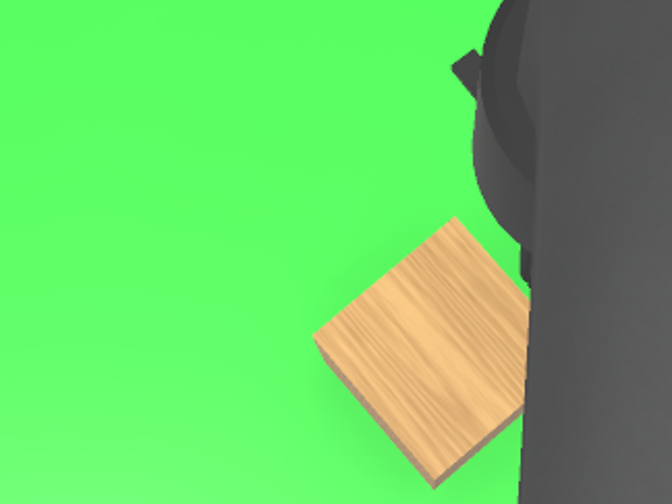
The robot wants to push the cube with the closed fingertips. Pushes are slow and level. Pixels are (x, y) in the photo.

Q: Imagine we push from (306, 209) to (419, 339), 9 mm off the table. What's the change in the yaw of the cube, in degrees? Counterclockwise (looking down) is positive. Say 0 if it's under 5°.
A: 0
